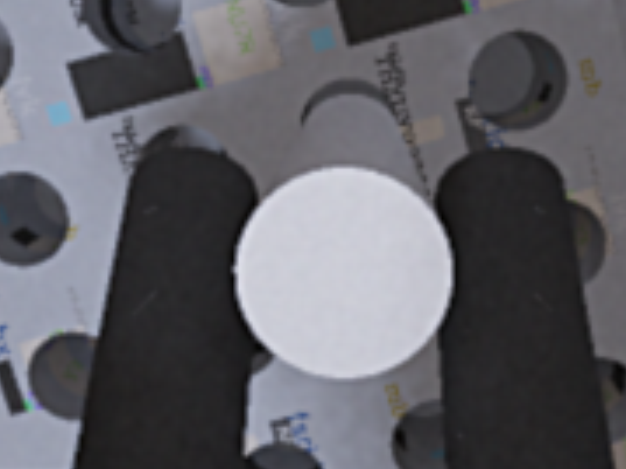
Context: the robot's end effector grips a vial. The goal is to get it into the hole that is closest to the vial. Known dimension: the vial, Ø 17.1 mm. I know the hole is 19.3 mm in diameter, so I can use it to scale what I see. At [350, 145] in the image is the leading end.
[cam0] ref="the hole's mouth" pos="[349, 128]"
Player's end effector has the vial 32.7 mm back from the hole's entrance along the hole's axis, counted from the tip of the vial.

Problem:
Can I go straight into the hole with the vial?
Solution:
Yes. It's lined up and straight, so guide it straight in.
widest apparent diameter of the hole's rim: 99 px
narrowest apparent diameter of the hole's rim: 98 px
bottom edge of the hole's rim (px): [349, 177]
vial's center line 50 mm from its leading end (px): [348, 192]
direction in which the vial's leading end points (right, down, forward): [0.00, -0.19, 0.98]
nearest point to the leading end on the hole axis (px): [348, 146]
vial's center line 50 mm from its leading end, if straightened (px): [348, 192]
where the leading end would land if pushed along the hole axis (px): [351, 127]
